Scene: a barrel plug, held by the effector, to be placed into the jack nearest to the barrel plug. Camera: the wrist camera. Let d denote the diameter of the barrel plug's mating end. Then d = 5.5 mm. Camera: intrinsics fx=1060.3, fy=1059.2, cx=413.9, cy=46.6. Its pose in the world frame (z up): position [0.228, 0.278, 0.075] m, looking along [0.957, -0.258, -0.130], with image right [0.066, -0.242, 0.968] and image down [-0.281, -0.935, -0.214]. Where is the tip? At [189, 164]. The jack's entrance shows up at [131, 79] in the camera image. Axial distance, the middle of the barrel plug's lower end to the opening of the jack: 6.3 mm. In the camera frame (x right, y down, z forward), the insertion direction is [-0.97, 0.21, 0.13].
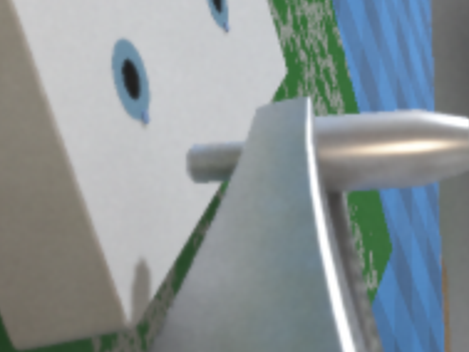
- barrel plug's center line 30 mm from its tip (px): [403, 149]
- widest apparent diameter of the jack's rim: 42 px
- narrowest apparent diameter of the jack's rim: 17 px
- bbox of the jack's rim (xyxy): [121, 58, 140, 100]
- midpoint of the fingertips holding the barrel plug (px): [300, 135]
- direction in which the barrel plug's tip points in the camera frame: [-0.99, 0.08, 0.08]
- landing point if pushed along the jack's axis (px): [147, 173]

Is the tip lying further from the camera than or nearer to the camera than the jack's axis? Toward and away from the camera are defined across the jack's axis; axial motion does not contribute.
nearer

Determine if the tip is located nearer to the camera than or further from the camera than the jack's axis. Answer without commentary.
nearer

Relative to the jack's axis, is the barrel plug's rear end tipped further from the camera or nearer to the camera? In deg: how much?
further, 2.9°

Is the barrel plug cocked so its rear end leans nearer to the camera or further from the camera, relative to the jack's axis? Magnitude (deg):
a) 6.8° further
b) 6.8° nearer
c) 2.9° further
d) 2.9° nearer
c

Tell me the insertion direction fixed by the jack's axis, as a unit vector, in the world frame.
[0.00, 0.00, -1.00]

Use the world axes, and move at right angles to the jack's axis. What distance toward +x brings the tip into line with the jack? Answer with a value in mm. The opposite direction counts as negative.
5.0

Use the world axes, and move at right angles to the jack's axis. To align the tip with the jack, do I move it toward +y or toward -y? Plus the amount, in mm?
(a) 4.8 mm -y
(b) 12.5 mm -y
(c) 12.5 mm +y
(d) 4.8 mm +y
c
